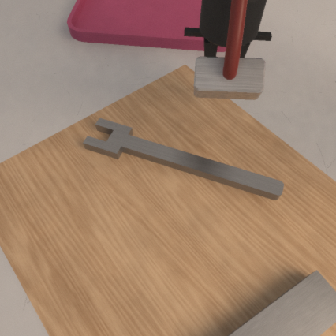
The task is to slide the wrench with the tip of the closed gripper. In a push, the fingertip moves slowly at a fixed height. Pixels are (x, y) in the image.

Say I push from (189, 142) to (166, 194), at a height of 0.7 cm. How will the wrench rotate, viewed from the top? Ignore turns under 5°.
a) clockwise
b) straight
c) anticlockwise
a
